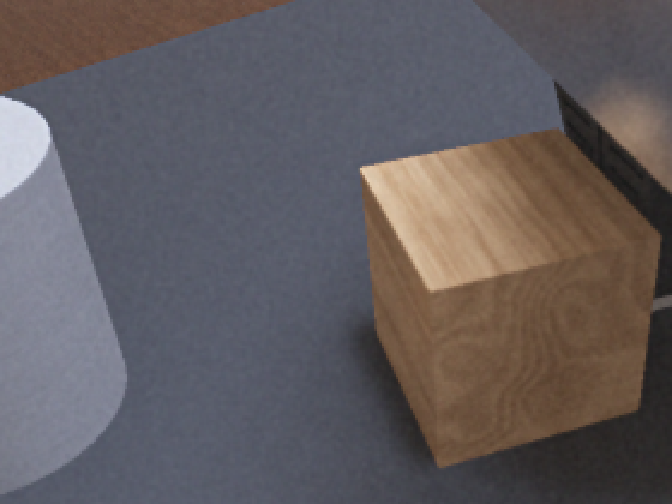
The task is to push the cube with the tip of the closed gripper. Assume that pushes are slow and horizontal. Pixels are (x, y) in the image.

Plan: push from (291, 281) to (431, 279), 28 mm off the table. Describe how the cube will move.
It slides along with almost no turn.
